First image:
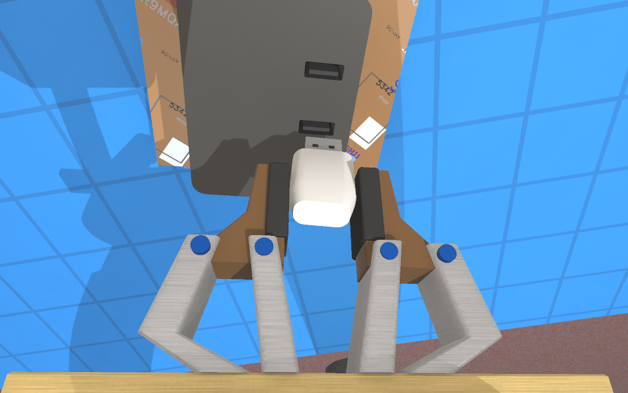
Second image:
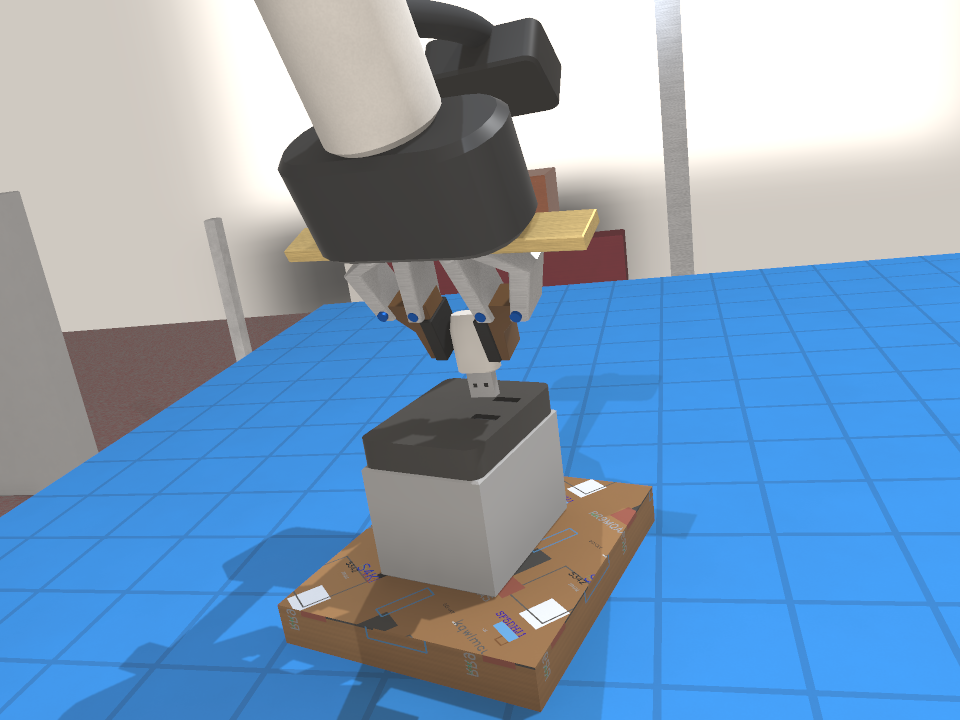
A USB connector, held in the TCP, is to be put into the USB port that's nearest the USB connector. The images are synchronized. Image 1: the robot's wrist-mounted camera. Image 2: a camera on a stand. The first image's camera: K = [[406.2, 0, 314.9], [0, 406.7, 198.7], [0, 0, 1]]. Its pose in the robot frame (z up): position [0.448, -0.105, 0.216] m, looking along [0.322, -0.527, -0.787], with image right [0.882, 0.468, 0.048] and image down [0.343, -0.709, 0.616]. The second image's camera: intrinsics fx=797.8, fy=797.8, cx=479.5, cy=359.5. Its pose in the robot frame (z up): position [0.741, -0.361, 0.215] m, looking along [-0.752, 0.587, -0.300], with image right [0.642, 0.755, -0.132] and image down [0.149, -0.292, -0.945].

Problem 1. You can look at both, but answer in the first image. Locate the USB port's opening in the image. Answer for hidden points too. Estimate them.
(316, 127)
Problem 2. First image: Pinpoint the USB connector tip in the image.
(322, 143)
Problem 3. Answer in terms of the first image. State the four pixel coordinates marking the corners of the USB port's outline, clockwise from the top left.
(299, 119), (335, 122), (333, 135), (298, 133)
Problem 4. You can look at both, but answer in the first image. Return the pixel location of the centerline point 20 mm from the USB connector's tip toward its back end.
(322, 177)
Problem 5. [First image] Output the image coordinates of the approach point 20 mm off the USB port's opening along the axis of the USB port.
(319, 158)
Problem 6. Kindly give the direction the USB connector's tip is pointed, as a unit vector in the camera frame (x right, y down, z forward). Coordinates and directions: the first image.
[0.02, -0.61, 0.79]
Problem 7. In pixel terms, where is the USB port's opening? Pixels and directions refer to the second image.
(485, 417)
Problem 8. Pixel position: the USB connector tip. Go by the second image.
(485, 395)
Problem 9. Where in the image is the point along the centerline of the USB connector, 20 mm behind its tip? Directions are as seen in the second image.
(476, 351)
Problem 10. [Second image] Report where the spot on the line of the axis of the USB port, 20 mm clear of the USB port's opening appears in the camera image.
(479, 373)
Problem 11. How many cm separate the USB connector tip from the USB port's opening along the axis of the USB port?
1.02 cm
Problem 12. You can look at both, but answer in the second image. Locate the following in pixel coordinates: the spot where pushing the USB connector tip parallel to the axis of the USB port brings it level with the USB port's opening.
(488, 417)
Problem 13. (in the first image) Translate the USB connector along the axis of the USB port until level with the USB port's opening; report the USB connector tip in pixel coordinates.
(321, 129)
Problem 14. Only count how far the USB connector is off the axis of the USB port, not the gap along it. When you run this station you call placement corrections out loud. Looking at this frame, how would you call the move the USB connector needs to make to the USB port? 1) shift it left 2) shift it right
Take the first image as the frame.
1
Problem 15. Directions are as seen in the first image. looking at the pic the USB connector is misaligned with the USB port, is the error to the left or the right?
to the right
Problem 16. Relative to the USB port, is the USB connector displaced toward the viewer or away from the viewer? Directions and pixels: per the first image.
Away from the viewer
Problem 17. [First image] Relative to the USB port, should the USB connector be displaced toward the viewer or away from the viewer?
Toward the viewer
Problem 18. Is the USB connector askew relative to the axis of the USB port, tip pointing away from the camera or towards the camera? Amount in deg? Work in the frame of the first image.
away, 1°
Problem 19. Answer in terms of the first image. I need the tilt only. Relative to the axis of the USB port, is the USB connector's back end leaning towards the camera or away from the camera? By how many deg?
towards, 1°
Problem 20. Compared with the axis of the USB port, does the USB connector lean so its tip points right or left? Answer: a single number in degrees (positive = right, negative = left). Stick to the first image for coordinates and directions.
+4
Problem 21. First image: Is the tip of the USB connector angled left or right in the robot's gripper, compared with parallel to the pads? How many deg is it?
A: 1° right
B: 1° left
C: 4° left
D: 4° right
D
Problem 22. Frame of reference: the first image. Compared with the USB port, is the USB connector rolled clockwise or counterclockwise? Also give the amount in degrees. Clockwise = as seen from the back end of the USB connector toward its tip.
counterclockwise, 1°
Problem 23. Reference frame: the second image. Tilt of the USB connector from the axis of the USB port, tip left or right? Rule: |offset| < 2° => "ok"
right
